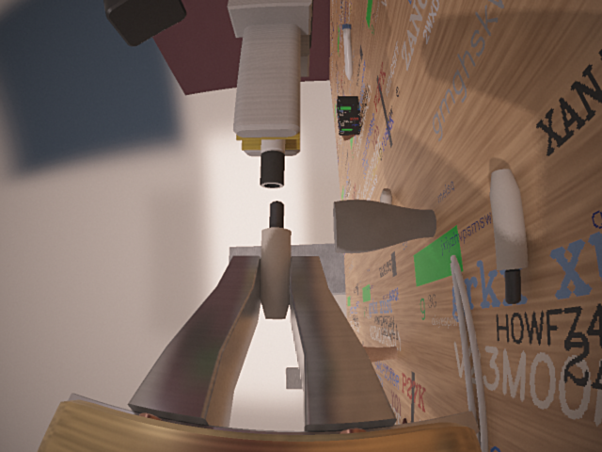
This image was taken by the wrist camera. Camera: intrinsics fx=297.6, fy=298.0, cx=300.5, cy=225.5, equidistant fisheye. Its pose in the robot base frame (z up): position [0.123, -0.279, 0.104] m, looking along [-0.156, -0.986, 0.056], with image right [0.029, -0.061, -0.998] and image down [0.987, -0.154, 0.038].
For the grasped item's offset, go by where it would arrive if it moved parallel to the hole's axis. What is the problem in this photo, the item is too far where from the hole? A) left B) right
B

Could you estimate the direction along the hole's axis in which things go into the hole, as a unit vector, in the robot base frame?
[-1.00, 0.00, -0.03]

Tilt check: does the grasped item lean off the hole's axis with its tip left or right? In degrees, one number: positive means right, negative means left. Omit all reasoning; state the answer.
0

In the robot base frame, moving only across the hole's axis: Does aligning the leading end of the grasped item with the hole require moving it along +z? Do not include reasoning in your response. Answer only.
yes

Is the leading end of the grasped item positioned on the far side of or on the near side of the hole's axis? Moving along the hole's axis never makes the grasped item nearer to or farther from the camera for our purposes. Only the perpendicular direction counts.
far side

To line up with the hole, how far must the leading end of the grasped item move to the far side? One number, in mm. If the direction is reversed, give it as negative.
-3.6

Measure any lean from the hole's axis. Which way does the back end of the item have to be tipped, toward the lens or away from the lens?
Away from the lens

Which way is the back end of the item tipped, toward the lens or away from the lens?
Toward the lens

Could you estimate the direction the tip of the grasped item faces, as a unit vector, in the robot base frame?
[-0.99, -0.11, -0.02]

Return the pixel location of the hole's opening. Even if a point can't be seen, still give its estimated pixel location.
(272, 185)

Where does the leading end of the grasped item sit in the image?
(277, 202)

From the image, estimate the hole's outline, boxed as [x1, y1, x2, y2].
[263, 183, 280, 188]

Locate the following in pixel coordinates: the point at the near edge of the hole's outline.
(272, 183)

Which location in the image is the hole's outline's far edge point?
(272, 188)

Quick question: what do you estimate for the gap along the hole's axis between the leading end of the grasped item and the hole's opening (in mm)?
5.4 mm

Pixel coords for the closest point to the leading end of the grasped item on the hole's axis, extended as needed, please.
(271, 200)

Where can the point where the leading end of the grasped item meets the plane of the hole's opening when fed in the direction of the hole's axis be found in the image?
(277, 188)

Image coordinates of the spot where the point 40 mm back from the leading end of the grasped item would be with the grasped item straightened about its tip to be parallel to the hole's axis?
(276, 312)
